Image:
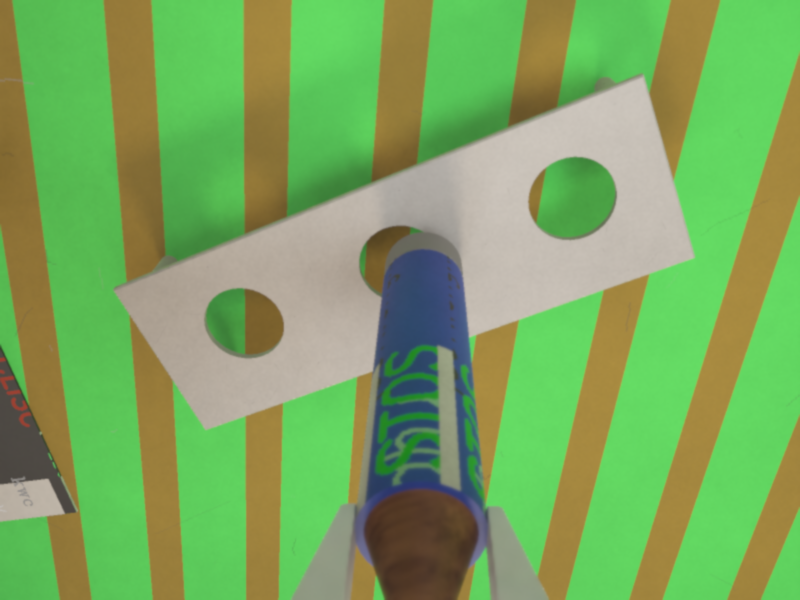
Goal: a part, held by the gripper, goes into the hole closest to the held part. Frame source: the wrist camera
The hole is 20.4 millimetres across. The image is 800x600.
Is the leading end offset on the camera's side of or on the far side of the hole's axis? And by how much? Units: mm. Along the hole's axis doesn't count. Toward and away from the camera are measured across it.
camera's side, 1 mm

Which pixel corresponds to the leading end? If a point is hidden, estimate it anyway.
x=423, y=266

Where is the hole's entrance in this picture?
x=400, y=264

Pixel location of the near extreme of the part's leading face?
x=425, y=234

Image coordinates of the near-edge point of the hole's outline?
x=402, y=225

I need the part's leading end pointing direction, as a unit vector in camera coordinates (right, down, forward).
[0.03, -0.45, 0.89]

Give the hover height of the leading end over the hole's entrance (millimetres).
2 mm

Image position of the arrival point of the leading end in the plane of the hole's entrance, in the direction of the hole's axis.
x=423, y=263

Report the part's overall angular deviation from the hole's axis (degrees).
0 degrees
